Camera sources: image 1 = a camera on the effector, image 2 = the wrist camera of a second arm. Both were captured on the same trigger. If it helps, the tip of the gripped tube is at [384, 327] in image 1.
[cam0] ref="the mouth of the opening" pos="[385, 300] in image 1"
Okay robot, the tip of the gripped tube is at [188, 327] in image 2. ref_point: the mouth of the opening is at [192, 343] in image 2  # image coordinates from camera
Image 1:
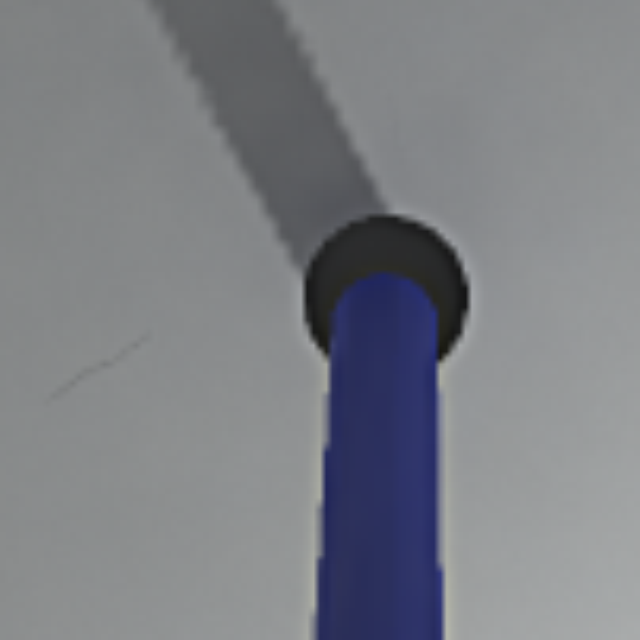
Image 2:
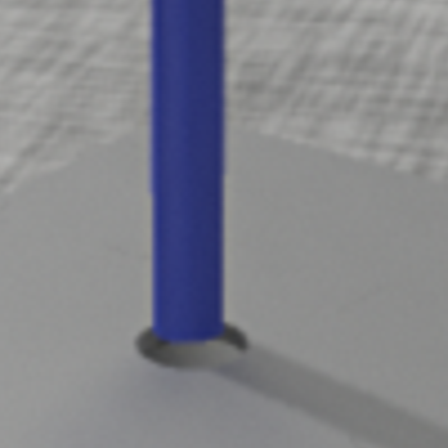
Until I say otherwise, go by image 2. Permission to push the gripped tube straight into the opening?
Yes. It's lined up and straight, so push it straight in.
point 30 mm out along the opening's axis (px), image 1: [384, 464]
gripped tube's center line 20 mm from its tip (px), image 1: [382, 434]
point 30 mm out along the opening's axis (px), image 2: [190, 80]
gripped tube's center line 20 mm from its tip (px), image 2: [187, 155]
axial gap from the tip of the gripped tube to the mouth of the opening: 1 mm
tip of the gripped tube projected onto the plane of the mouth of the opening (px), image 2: [188, 336]
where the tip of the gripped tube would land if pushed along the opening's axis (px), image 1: [384, 321]
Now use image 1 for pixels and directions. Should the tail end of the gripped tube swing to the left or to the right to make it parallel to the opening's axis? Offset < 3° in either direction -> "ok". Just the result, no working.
ok
